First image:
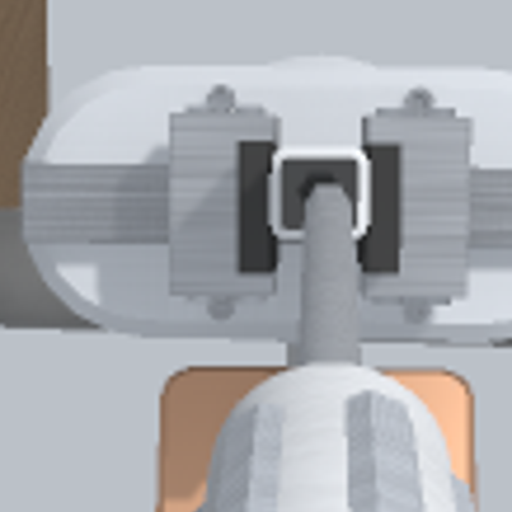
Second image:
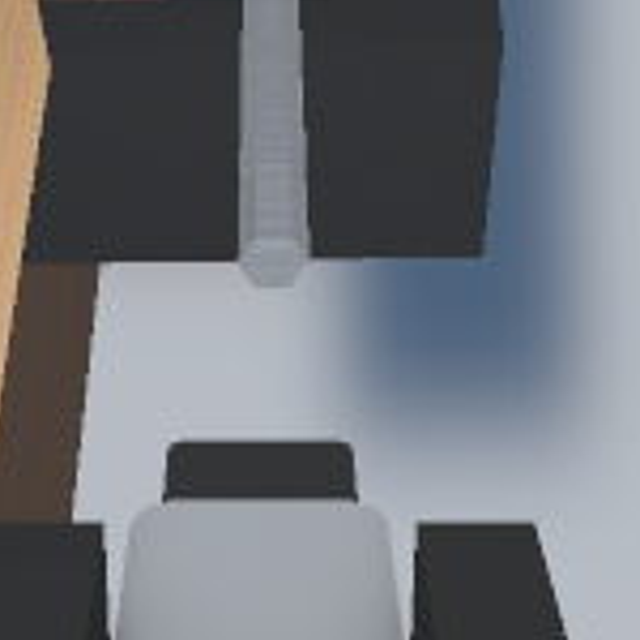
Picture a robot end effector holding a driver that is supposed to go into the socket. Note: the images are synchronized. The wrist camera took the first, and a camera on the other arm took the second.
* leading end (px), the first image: (328, 204)
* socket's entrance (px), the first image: (319, 193)
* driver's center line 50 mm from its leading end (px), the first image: (329, 336)
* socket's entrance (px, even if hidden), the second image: (260, 513)
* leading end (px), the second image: (273, 265)
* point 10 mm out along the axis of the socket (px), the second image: (260, 419)
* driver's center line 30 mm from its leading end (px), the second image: (271, 57)
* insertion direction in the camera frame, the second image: [0.00, 0.43, -0.90]
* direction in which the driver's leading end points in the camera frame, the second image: [0.00, 0.61, -0.79]
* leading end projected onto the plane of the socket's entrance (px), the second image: (278, 495)
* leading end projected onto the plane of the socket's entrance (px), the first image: (327, 202)

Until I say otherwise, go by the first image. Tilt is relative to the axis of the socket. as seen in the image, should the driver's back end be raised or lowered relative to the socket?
it should be raised.

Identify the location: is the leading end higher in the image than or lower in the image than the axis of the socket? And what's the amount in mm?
lower, 1.2 mm

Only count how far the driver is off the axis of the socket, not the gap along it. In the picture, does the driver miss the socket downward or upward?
It misses downward in the picture.
